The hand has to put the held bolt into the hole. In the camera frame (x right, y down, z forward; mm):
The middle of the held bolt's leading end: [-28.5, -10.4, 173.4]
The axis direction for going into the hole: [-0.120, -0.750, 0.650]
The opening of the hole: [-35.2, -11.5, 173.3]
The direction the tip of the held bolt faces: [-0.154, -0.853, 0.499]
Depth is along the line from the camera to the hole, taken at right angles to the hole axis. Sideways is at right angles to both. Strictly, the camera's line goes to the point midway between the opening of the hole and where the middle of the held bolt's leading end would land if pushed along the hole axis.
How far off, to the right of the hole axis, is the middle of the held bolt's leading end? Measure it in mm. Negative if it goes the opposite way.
+6.6
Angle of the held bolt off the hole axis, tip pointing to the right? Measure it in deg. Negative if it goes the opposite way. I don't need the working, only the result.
-3.5
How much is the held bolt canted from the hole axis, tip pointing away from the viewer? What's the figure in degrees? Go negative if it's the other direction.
-10.1
